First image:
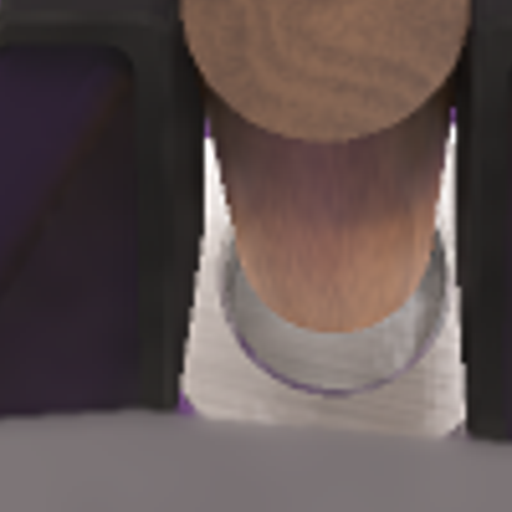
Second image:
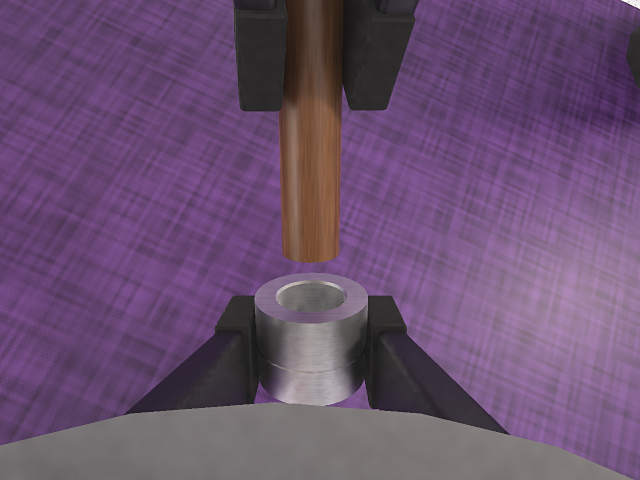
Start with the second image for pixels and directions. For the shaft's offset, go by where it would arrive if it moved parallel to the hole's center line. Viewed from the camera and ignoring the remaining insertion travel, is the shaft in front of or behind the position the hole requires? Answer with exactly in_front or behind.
behind

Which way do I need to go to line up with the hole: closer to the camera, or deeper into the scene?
Closer to the camera.
